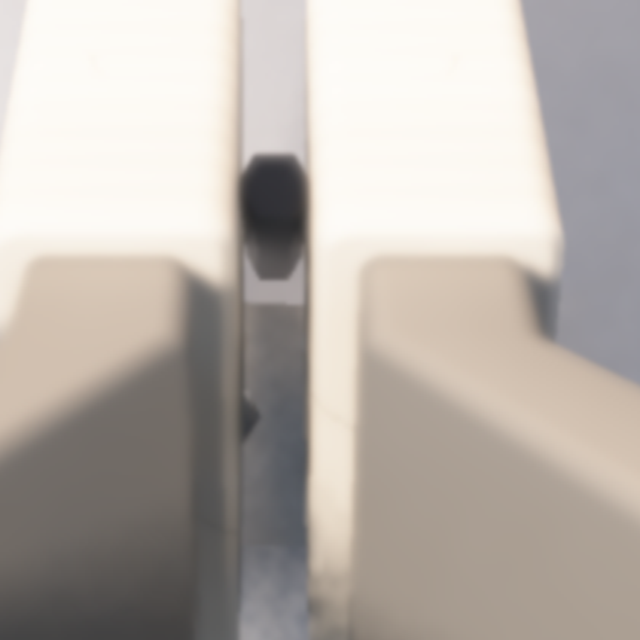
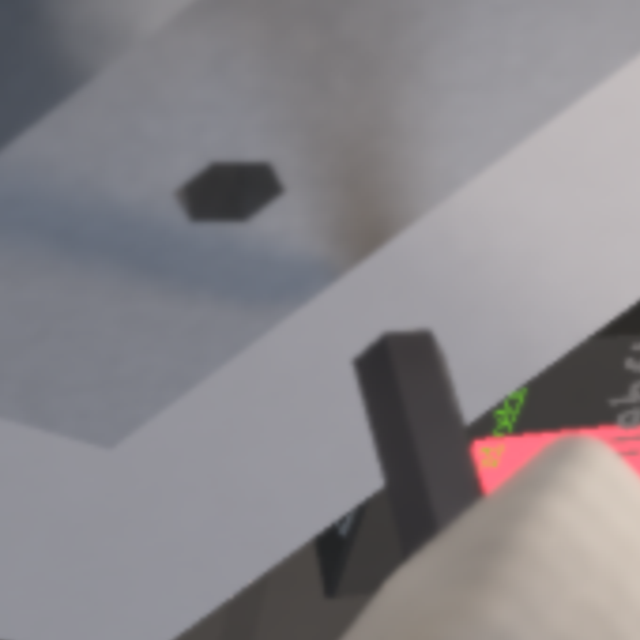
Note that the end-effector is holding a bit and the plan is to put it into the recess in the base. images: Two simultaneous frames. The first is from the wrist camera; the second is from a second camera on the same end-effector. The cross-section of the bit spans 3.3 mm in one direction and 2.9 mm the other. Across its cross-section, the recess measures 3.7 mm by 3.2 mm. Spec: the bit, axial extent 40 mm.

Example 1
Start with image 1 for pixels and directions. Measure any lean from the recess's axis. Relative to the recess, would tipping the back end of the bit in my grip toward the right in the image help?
Yes
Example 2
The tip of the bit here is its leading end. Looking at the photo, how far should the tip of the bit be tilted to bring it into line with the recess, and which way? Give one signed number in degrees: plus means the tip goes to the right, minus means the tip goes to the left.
-3.9°
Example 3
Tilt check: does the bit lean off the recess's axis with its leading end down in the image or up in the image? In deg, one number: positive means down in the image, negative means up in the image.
-1.5
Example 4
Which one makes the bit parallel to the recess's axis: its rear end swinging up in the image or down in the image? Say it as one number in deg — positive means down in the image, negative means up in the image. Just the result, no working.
-1.5
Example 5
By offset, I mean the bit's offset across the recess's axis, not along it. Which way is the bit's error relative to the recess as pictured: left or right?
Right
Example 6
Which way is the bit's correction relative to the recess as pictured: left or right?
Left
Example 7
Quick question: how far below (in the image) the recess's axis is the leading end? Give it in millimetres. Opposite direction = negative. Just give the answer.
-9
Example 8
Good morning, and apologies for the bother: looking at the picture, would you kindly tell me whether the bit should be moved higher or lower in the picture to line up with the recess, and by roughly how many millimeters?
Lower, by 9 mm
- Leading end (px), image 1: [274, 256]
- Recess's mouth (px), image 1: [230, 415]
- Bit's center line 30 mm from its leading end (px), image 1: [274, 209]
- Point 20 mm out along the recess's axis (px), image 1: [249, 404]
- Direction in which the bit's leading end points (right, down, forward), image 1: [0.00, 0.16, 0.99]
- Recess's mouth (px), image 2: [229, 192]
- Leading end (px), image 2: [397, 353]
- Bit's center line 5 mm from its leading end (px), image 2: [427, 460]
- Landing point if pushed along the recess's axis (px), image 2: [386, 303]
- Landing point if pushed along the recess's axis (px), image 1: [271, 260]
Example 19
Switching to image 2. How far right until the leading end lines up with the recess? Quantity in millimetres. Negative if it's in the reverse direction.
-4
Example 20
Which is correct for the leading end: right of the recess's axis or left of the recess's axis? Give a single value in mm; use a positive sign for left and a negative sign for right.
-4
